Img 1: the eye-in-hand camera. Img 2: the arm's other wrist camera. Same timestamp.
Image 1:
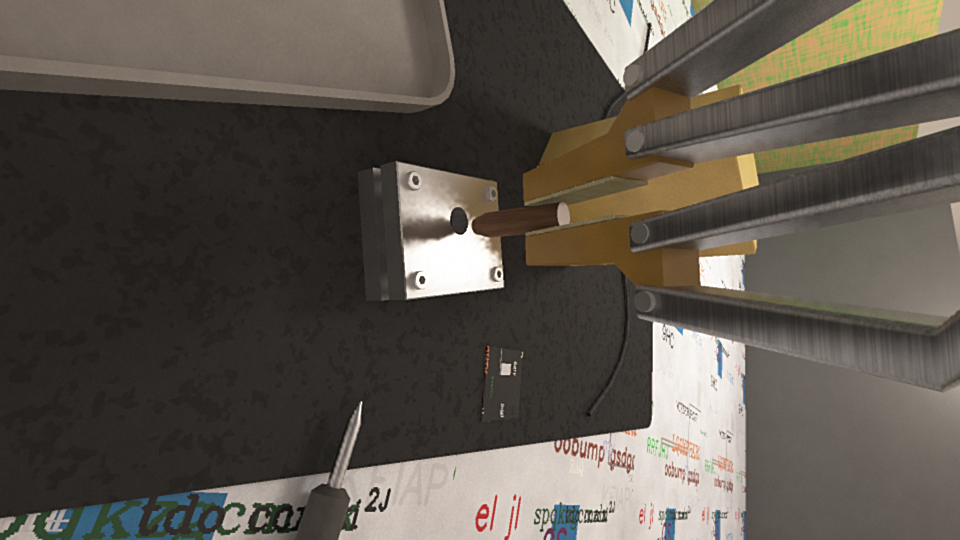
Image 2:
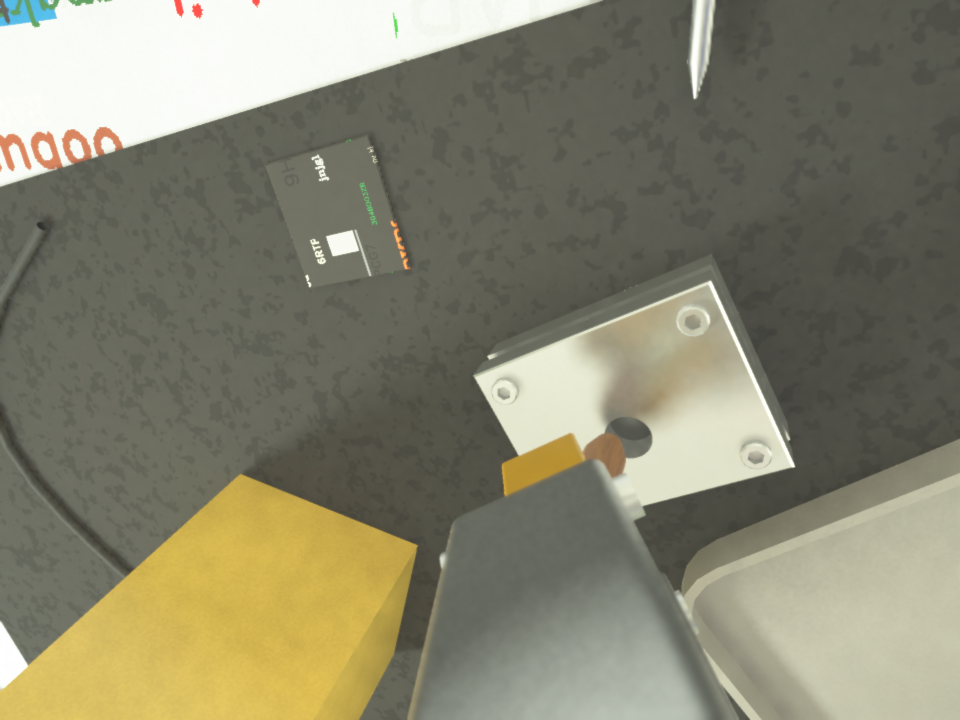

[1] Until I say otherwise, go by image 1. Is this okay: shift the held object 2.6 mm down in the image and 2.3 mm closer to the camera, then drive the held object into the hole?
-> No. That move goes the wrong way. Move the held object 2.6 mm up in the image and 2.3 mm closer to the camera. Then push it straight in.
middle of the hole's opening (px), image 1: [459, 221]
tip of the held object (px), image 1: [476, 226]
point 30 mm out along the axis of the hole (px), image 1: [535, 209]
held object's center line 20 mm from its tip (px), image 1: [527, 220]
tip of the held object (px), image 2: [608, 444]
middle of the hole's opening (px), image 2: [628, 437]
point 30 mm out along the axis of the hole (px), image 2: [607, 527]
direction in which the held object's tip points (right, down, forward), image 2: [0.33, -0.40, 0.86]
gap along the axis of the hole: 5.1 mm
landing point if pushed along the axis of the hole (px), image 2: [611, 432]
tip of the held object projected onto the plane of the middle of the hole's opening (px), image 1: [464, 228]

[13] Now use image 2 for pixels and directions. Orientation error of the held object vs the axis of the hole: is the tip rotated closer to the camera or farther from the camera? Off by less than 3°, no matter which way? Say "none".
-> none
